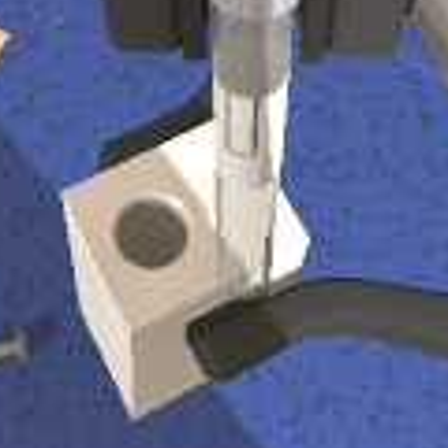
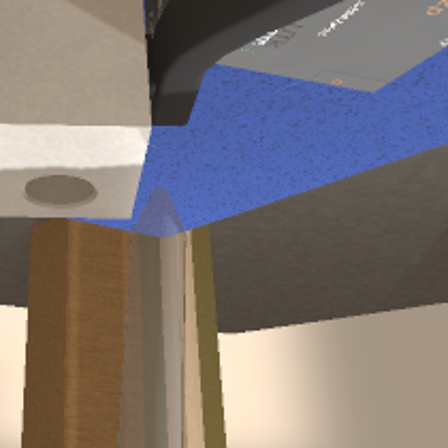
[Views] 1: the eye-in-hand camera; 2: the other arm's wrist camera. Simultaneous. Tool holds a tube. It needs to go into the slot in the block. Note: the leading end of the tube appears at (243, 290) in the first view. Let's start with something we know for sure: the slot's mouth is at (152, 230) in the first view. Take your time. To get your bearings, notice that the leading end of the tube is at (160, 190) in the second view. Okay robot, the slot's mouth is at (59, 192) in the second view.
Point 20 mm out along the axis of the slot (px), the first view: (154, 185)
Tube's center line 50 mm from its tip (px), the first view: (248, 135)
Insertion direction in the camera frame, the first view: [-0.07, 0.52, 0.85]
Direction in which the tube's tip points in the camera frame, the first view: [-0.01, 0.59, 0.81]
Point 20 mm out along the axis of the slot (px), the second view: (57, 315)
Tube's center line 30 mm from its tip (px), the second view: (152, 401)
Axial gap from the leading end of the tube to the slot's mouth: 3 mm
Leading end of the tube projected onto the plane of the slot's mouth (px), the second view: (159, 173)
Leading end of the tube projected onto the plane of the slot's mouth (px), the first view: (241, 295)

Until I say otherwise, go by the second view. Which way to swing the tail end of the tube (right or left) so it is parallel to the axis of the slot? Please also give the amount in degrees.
Right, 6°

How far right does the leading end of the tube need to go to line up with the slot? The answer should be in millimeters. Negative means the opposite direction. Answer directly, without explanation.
-16

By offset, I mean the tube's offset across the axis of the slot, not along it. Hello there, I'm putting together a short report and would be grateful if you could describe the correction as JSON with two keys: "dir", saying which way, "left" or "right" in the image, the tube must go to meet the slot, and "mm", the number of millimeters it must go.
{"dir": "left", "mm": 16}

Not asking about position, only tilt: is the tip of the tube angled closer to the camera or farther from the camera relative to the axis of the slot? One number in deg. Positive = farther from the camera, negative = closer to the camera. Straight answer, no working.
0

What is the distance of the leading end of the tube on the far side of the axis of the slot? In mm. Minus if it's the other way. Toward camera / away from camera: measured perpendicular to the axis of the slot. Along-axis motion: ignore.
-6

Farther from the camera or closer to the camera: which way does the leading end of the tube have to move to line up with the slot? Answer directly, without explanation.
Farther

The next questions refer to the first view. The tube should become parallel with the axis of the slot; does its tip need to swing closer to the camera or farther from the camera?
Farther

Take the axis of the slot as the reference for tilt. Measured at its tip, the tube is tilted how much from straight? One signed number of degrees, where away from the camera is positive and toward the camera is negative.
-4°
